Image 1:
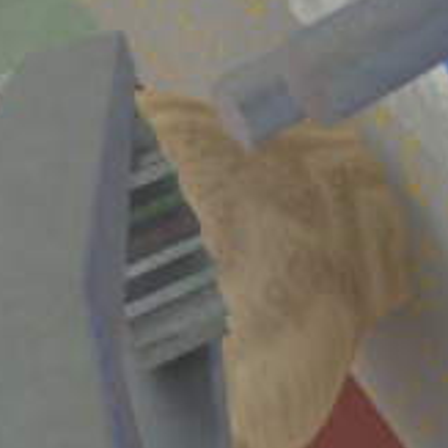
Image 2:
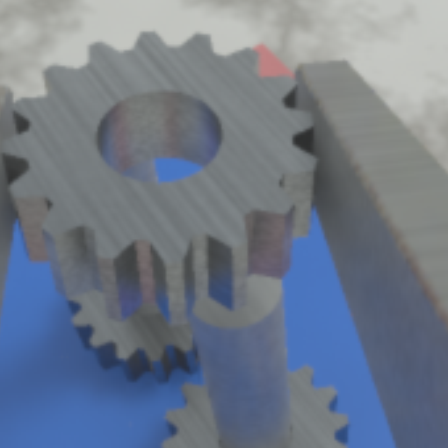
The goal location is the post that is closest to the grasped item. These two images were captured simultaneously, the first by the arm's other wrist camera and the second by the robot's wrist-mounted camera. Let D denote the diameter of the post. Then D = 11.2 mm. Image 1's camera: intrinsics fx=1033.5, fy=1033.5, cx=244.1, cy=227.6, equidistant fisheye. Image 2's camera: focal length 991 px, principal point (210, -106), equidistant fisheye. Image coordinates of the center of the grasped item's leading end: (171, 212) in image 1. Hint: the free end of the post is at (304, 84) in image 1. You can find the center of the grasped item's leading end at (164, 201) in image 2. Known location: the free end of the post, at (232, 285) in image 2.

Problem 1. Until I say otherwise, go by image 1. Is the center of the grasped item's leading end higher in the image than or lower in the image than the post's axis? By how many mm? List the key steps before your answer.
Leading end at (171, 212), post at (304, 84)
Gap along the axis ≈ 19.6 mm
Pushed straight on, it lands at (320, 126)
Its miss has a component of 44.4 px toward the bottom of the picture
Scale that way ≈ 9.01 px/mm
Offset = 44.4 / 9.01 = 4.9 mm
Answer: 4.9 mm lower
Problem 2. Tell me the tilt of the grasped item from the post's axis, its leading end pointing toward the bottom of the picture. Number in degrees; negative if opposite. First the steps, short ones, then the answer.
Leading end at (171, 212)
10 mm back along its center line: (86, 249)
If it were straight, that would be at (91, 259)
The difference has a component of 10.5 px toward the top of the picture
At about 9.44 px/mm, that's 10.5 / 9.44 = 1.1 mm
Its tail end leans asin(1.1 / 10) = 6° that way, so its leading end points toward the bottom of the picture
Answer: +6
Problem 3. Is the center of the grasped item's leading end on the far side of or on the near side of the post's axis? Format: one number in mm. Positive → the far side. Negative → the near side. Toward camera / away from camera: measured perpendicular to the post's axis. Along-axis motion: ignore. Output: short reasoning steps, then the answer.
Image 1: leading end at (171, 212), post at (304, 84)
Image 2: leading end at (164, 201), post at (232, 285)
Let g be the gap along the axis, d the offset away from image 1's camera, and s the offset downward in image 1
s ≈ 4.9 mm
In image 1 it looks 19.1 mm out along the axis: 0.94 g + 0.34 d - 0.01 s = 19.1
In image 2 it looks 9.1 mm out along the axis: 0.49 g + 0.77 d - 0.42 s = 9.1
Solving: g = 19.7 mm, d = 2.0 mm
Answer: +2.0
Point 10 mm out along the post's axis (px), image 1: (228, 127)
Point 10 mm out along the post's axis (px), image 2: (225, 240)
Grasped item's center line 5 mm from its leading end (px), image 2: (161, 168)
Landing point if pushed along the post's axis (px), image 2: (186, 295)
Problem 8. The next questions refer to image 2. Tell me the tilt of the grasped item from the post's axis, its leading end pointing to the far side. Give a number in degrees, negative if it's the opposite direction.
-5
